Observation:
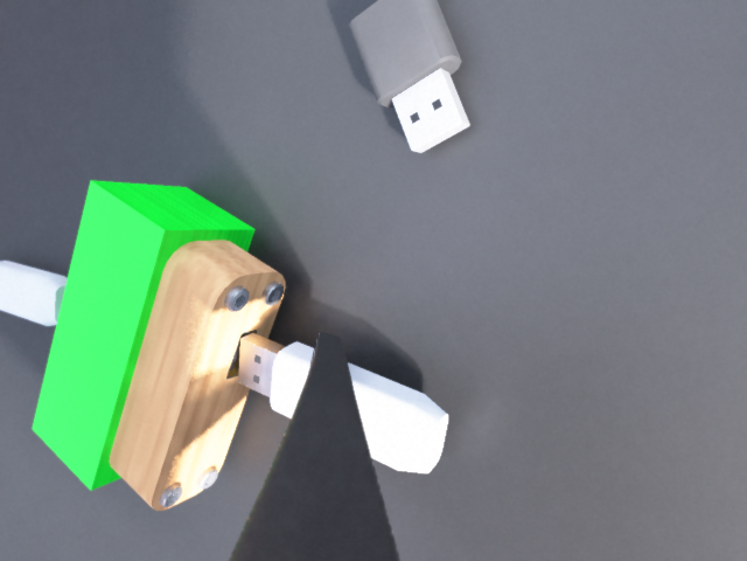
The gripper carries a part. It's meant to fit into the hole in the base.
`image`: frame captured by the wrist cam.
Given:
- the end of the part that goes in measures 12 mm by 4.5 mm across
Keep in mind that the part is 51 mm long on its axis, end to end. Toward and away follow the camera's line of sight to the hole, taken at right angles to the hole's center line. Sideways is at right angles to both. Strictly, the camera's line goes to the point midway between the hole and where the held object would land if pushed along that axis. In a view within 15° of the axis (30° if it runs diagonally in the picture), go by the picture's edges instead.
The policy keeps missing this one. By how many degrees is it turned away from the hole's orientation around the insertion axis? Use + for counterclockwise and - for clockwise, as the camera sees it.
9°

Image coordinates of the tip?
(245, 357)

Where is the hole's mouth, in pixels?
(241, 354)

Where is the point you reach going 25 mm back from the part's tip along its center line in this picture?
(331, 396)

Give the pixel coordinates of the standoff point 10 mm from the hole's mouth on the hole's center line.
(270, 376)

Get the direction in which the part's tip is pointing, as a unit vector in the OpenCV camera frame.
[-0.85, -0.28, 0.44]

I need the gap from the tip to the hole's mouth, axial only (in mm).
1.3 mm

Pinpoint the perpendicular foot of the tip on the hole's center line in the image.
(245, 357)

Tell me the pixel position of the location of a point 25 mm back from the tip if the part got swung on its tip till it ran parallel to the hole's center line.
(323, 415)

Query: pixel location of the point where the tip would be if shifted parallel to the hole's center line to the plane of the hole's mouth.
(241, 354)
